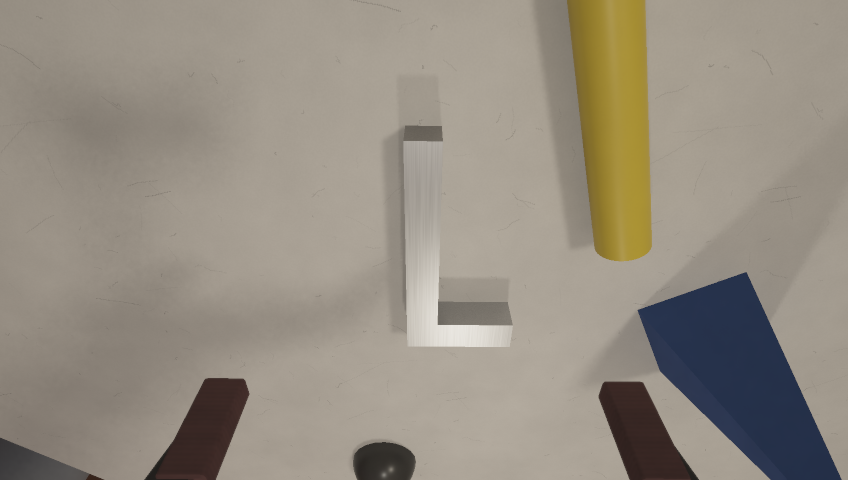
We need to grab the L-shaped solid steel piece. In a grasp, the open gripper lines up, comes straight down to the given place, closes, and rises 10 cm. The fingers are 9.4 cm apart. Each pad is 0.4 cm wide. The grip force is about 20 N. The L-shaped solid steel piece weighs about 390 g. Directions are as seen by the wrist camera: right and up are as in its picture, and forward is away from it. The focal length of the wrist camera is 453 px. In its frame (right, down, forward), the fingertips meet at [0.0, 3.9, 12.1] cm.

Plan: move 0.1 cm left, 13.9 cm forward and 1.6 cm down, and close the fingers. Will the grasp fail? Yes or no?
Yes
